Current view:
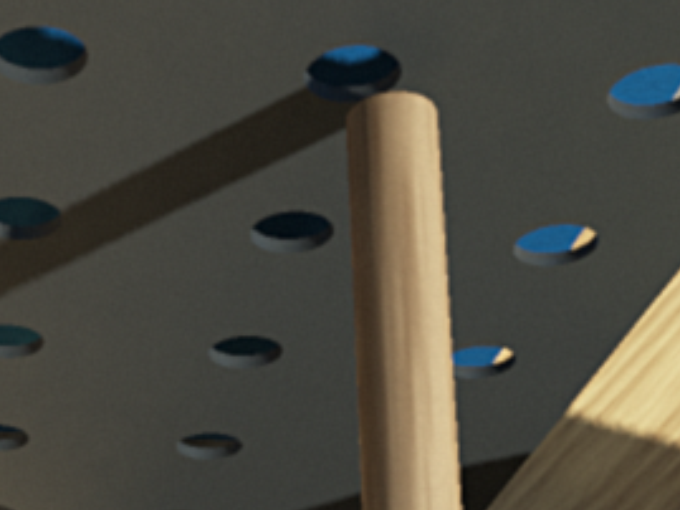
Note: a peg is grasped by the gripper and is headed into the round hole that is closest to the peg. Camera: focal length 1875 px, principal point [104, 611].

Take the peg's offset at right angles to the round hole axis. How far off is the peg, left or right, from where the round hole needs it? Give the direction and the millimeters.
3.1 mm right
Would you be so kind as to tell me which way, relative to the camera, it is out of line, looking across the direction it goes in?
Away from the camera
